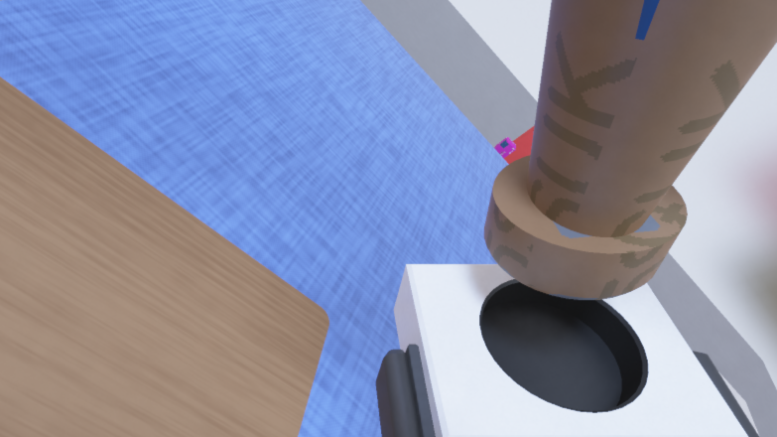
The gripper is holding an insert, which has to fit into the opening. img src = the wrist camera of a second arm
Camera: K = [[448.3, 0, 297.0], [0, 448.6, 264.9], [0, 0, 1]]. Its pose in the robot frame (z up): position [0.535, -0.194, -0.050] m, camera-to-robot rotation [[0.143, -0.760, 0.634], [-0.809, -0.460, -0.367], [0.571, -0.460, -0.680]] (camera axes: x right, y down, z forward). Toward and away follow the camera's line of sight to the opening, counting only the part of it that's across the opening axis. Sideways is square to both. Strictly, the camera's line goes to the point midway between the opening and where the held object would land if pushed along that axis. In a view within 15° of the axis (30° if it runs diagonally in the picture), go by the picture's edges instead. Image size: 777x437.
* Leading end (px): [564, 244]
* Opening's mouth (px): [560, 336]
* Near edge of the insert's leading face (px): [531, 287]
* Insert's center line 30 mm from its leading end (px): [637, 54]
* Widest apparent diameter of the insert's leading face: 167 px
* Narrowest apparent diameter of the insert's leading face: 95 px
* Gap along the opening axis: 14 mm
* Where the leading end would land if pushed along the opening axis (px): [531, 296]
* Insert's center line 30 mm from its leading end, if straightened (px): [683, 59]
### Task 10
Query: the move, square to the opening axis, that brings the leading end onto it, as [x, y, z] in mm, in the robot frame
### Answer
[-8.5, -2.5, 2.0]
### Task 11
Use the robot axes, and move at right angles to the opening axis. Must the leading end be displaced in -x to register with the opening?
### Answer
Yes
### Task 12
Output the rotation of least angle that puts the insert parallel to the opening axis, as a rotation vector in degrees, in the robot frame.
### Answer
[8, -2, 2]
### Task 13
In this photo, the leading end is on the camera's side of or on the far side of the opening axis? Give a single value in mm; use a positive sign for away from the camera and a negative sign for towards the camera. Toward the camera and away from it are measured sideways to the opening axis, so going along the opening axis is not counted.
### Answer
+5
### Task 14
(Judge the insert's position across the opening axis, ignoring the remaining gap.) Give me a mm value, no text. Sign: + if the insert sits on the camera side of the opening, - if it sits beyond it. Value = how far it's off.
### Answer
-5
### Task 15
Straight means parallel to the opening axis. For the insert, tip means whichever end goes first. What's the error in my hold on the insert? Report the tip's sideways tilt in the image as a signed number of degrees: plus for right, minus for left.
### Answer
8°
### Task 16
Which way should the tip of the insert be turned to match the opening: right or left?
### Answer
Left
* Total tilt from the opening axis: 9°
